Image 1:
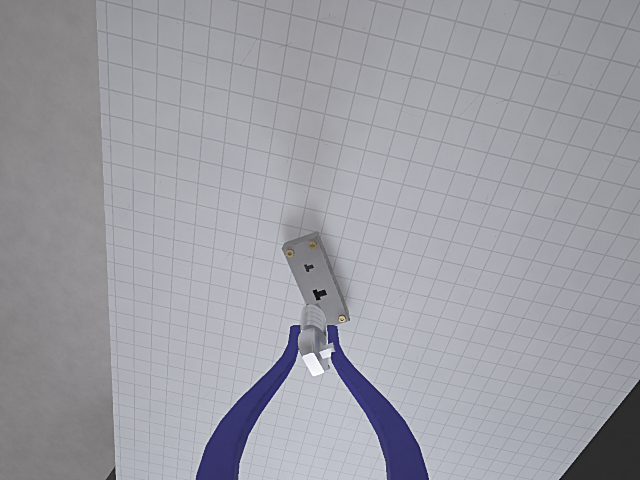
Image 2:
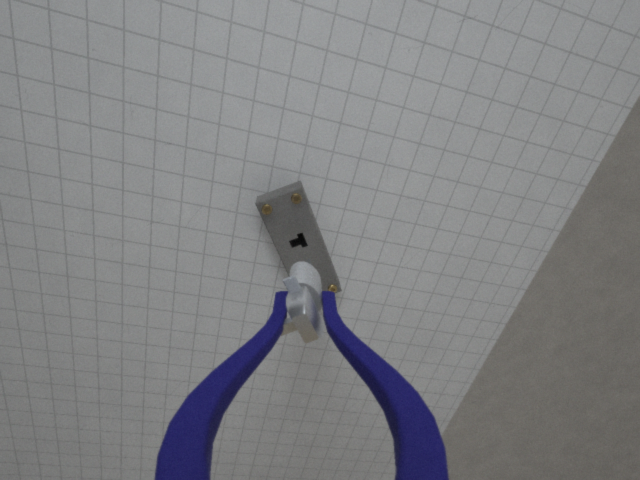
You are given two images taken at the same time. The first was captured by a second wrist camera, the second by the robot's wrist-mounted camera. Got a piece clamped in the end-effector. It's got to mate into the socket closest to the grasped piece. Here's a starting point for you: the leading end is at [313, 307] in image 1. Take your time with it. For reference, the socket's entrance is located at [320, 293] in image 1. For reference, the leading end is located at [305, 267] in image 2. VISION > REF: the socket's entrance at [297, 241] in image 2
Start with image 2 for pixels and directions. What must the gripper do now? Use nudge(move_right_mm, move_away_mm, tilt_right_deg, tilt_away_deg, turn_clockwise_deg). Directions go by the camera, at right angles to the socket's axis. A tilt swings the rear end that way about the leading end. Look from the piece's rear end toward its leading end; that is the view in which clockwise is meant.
nudge(-3.6, -4.1, 3, 1, 3)
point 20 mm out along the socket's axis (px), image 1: [319, 306]
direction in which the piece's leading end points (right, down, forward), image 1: [0.00, -0.34, 0.94]
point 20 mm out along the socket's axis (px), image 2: [298, 256]
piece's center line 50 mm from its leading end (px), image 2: [305, 321]
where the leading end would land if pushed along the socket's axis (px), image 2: [303, 247]
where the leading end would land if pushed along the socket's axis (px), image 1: [315, 289]

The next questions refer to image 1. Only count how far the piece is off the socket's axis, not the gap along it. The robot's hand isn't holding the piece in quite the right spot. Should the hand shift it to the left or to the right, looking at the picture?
It should shift it to the right.
